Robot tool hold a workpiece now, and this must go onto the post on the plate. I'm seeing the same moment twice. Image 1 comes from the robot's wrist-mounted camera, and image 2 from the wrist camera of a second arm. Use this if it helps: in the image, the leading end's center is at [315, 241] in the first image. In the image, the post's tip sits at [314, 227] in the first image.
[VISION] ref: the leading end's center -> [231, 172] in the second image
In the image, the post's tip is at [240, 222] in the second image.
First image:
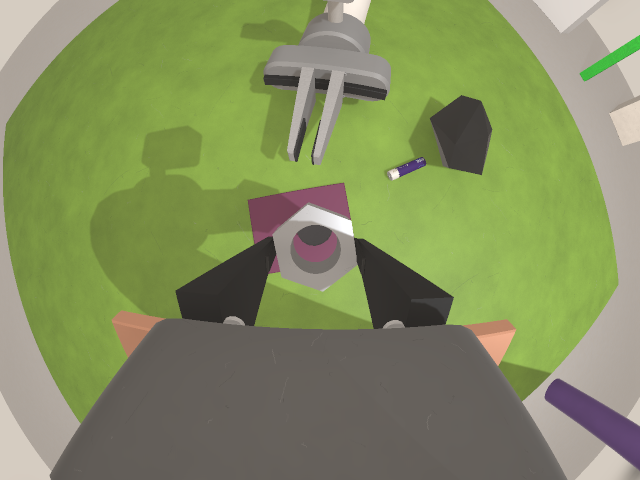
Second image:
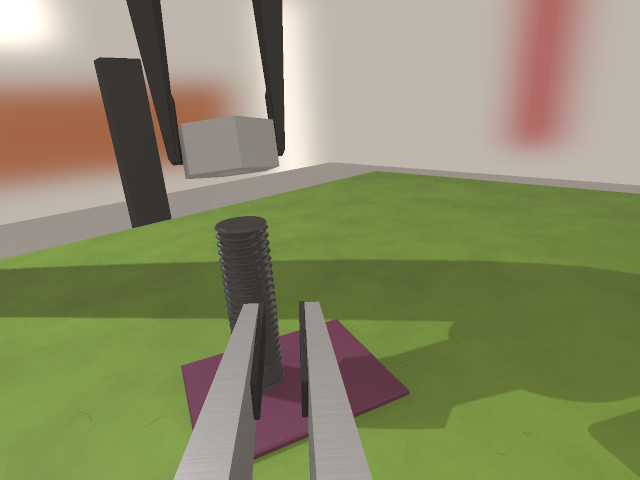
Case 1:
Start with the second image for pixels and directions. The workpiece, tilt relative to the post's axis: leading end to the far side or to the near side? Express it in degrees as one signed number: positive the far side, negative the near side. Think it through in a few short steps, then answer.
If it were straight, the workpiece would be seen about 82° from end-on
It's seen about 94° from end-on
Its top leans 94 - 82 = 12° to the far side, so its leading end points to the near side
Answer: -12
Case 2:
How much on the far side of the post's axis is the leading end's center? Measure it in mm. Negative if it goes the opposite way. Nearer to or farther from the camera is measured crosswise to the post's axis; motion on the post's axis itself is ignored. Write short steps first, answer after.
Leading end at [231, 172], post at [240, 222]
Gap along the axis ≈ 21.2 mm
Pushed straight on, it lands at [237, 217]
Its miss has a component of 4.9 px to the far side
Scale that way ≈ 0.56 px/mm
Offset = 4.9 / 0.56 = 8.8 mm
Answer: 8.8
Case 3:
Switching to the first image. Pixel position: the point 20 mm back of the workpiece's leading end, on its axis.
[315, 249]
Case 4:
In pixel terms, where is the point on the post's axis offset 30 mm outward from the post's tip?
[313, 224]
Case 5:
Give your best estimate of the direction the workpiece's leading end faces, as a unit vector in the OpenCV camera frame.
[-0.01, -0.21, 0.98]
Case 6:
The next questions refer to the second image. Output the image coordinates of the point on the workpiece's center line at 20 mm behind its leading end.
[224, 127]
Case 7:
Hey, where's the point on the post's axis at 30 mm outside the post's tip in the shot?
[231, 154]
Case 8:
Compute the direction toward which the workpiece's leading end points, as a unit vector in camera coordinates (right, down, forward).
[0.13, 0.98, 0.13]
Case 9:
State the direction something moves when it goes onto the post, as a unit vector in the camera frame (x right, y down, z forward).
[0.06, 0.94, 0.32]
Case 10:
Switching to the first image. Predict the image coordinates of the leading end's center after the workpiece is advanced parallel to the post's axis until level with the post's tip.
[315, 241]
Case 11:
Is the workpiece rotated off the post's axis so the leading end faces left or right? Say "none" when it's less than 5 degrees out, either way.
none
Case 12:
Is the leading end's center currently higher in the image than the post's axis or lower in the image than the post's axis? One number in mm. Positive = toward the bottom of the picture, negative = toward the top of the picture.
8.8
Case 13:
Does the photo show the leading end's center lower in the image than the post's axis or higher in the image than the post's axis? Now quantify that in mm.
Lower, 8.8 mm
